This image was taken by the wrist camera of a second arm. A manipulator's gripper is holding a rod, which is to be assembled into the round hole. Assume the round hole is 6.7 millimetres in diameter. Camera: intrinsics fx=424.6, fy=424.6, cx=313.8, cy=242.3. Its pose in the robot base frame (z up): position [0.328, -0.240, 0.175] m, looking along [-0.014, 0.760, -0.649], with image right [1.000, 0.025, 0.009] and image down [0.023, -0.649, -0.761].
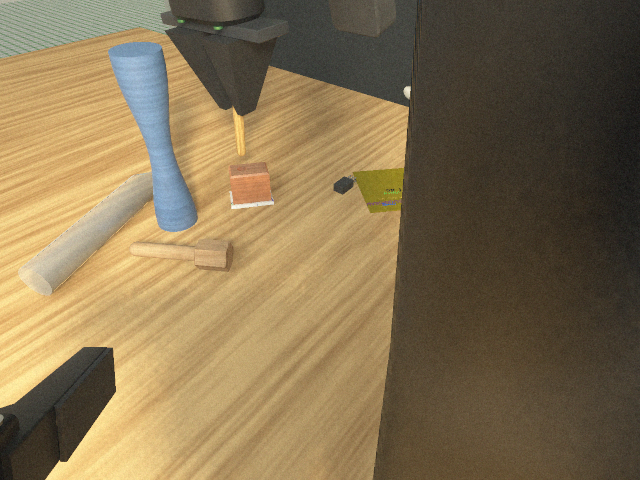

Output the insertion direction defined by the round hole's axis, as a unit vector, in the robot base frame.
[0.02, -0.08, -1.00]

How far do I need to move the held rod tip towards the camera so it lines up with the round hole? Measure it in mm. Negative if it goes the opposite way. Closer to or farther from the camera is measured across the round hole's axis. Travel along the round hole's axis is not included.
-1

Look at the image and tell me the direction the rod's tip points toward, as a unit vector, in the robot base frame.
[-0.02, -0.06, -1.00]

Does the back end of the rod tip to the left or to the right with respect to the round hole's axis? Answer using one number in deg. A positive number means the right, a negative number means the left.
2
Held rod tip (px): [241, 155]
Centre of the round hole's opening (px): [241, 168]
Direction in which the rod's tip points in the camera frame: [-0.03, 0.80, 0.60]
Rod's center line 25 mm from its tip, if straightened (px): [237, 119]
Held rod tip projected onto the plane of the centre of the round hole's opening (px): [243, 169]
